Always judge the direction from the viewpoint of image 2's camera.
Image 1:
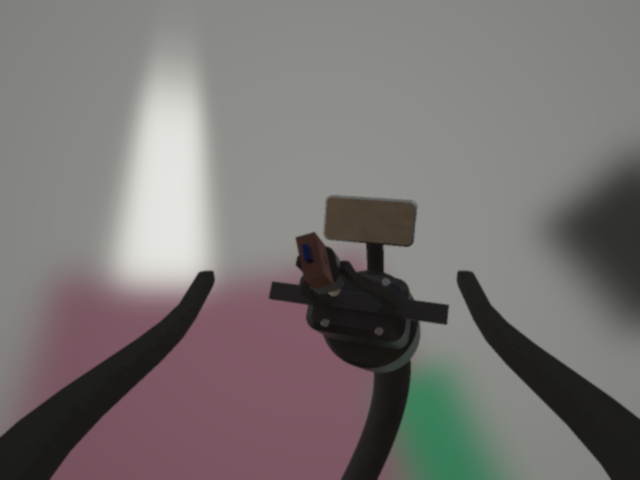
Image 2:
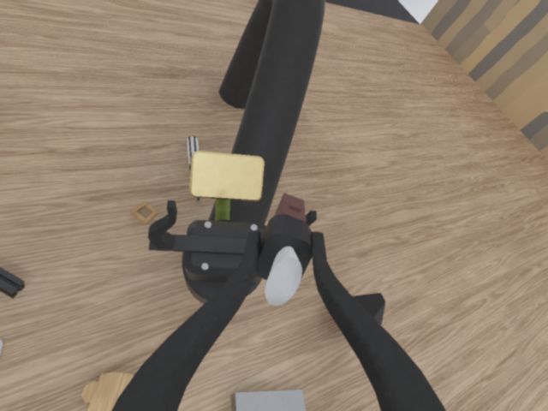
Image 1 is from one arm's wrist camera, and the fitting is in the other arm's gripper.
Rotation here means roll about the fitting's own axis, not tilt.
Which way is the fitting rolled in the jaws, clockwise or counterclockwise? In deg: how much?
22 degrees clockwise
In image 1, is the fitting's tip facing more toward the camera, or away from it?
toward
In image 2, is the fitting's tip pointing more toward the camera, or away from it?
away
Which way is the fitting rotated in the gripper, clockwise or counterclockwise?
clockwise
